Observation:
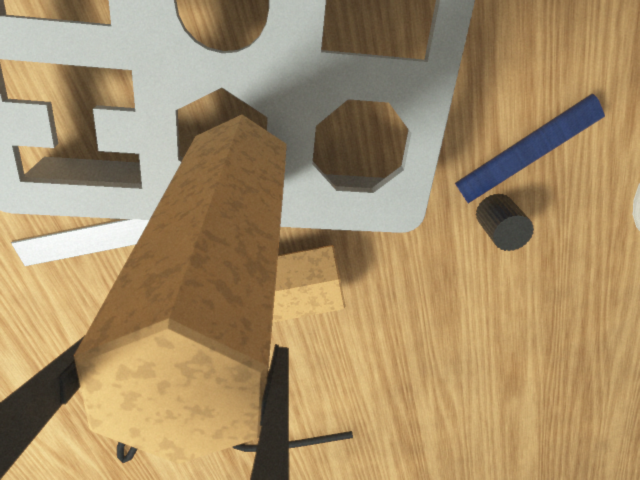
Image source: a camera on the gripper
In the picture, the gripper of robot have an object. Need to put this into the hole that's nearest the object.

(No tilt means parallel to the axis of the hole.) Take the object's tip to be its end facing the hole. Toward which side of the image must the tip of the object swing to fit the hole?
Left
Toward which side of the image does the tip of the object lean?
Right
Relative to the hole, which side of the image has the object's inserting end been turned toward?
Right
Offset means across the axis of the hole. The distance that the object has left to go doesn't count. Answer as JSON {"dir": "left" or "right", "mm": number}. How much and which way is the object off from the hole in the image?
{"dir": "right", "mm": 9.6}
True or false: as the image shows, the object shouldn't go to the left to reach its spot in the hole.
False
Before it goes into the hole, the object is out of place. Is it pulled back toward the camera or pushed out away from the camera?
Pushed out
